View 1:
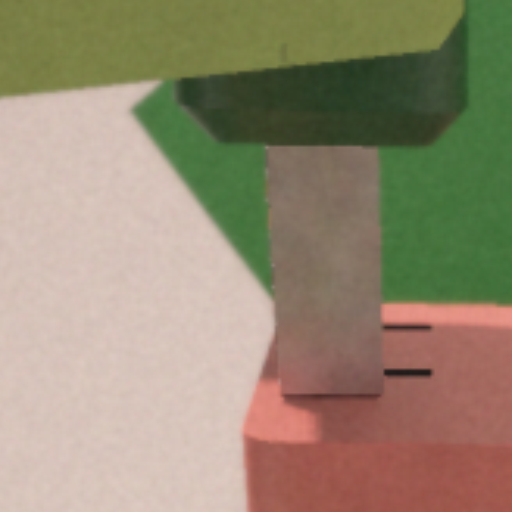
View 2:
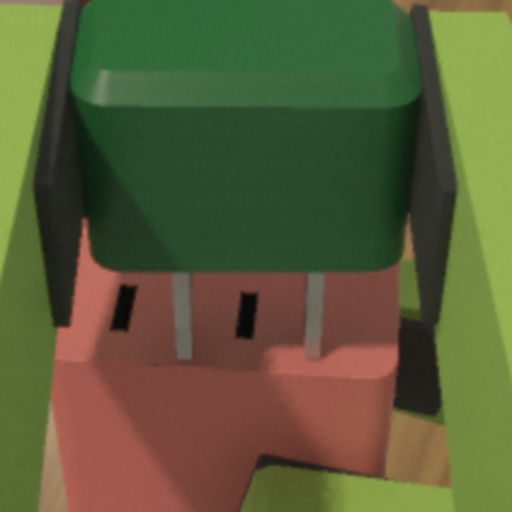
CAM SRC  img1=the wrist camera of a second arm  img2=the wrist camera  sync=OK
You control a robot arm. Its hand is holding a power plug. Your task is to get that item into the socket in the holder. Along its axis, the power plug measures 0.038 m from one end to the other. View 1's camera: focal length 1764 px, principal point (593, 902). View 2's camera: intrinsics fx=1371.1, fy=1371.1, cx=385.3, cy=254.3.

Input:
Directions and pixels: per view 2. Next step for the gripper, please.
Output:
Turn the power plug 5° clockwise, as seen from its tail end. Shift the power plug 6.4 mm to the left and 4.2 mm further from the camera. Then guide it straight in.
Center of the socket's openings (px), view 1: (382, 348)
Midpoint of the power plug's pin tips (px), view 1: (327, 370)
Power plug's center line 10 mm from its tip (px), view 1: (320, 206)
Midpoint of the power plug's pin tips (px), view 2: (248, 338)
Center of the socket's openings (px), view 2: (185, 311)
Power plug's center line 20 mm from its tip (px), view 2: (248, 189)
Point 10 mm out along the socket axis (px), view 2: (182, 241)
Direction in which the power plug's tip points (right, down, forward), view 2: [-0.07, 0.72, 0.69]
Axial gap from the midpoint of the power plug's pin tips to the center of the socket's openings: 0.1 mm
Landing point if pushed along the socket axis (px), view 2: (248, 339)
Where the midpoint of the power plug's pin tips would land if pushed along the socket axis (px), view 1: (327, 373)
